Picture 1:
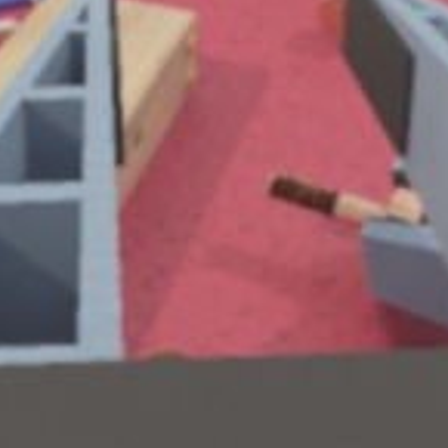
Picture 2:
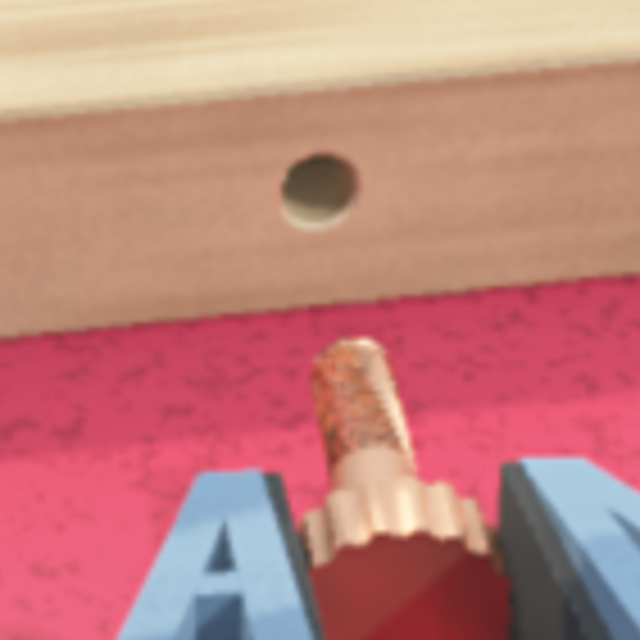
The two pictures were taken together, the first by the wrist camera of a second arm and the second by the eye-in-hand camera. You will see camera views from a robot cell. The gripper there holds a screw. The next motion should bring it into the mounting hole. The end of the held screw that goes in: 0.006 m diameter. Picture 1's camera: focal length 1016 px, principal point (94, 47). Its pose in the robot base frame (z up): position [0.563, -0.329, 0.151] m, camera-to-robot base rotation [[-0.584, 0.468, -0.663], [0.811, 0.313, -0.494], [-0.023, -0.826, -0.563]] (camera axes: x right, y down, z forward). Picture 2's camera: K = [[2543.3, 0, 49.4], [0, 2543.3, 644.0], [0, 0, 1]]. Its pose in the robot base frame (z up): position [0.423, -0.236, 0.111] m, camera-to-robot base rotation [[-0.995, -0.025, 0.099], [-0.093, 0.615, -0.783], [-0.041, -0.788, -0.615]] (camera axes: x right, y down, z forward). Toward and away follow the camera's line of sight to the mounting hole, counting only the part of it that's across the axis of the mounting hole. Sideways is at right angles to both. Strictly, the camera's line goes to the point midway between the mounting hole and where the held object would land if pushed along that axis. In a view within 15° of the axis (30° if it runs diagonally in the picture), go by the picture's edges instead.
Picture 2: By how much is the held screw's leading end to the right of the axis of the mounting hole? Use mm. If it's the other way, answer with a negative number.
-3.2
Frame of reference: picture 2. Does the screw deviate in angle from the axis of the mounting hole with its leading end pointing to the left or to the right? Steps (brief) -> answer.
Leading end at (351, 372)
20 mm back along its center line: (383, 535)
If it were straight, that would be at (418, 531)
The difference has a component of 33.2 px to the left
At about 15.41 px/mm, that's 33.2 / 15.41 = 2.2 mm
Its back end leans asin(2.2 / 20) = 6° that way, so its leading end points to the right
Final answer: right
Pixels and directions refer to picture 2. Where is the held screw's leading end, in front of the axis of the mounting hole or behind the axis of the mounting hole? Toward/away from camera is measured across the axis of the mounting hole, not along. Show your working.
Picture 2: leading end at (351, 372), mounting hole at (319, 191)
Picture 1: leading end at (271, 183), mounting hole at (138, 141)
Let g be the gap along the axis, d the offset away from picture 2's camera, and s the offset to the right in picture 2
s ≈ -3.2 mm
In picture 2 it looks 12.7 mm out along the axis: 0.51 g + 0.86 d + 0.01 s = 12.7
In picture 1 it looks 28.0 mm out along the axis: 0.96 g + 0.25 d + 0.13 s = 28.0
Solving: g = 30.4 mm, d = -3.3 mm
Final answer: in front
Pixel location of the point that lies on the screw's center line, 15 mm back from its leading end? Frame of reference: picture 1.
(344, 207)
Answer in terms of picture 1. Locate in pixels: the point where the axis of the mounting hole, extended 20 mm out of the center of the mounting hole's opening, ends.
(227, 164)
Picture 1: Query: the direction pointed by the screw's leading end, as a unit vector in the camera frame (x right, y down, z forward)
[-0.87, -0.27, 0.42]
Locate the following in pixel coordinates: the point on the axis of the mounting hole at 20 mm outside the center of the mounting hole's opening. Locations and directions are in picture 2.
(374, 314)
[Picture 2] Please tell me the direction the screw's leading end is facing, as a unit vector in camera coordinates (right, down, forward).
[-0.01, -0.62, 0.79]
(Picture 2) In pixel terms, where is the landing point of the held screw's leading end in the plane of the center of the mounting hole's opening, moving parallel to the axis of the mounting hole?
(269, 177)
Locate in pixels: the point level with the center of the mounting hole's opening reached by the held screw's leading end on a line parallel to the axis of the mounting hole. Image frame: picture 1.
(130, 147)
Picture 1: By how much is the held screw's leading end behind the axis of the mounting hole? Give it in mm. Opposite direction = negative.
-4.2
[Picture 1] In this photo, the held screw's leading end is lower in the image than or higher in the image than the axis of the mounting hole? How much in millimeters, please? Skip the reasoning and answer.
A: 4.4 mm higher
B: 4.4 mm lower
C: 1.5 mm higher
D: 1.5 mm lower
D
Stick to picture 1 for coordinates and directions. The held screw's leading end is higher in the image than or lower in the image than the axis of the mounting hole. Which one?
lower
